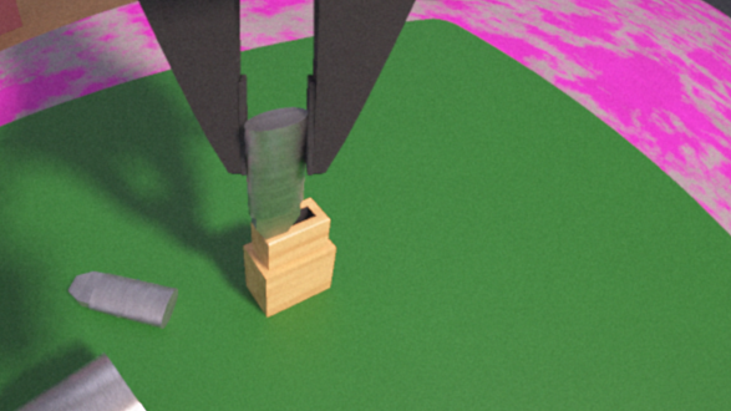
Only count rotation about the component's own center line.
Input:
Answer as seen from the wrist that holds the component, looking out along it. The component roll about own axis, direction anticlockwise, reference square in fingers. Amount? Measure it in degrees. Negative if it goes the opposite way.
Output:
27

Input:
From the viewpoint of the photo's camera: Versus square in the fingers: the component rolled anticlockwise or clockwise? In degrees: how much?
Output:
Anticlockwise, 27°
